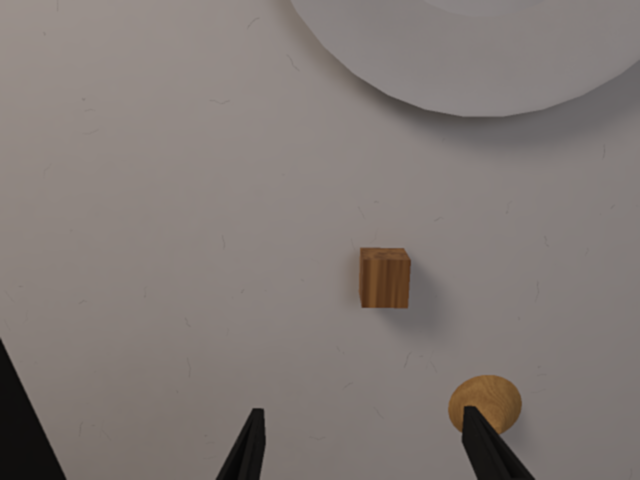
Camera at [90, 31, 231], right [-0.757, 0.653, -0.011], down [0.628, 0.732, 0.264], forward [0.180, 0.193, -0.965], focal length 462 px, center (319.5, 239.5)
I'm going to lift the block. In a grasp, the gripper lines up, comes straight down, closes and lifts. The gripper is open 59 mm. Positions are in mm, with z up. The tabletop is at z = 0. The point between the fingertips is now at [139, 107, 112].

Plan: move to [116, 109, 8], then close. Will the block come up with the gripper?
Yes

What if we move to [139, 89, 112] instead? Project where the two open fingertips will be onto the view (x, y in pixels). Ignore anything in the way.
[224, 386] and [426, 383]

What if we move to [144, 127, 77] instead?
[303, 408] and [458, 406]
